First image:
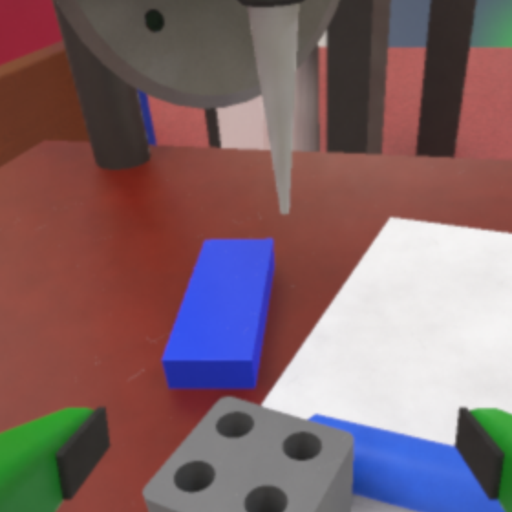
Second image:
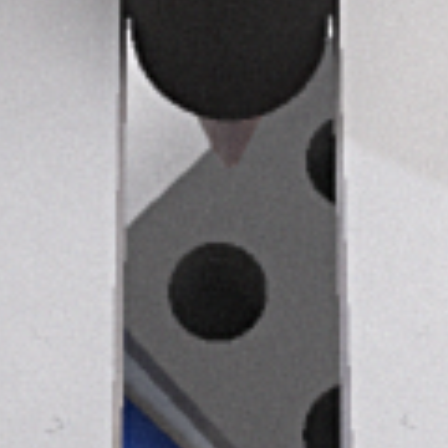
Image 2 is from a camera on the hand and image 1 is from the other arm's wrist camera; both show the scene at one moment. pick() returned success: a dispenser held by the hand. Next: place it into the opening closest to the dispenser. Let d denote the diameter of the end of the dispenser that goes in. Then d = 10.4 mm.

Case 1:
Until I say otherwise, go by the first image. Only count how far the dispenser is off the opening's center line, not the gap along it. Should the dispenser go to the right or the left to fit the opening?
It should go to the right.
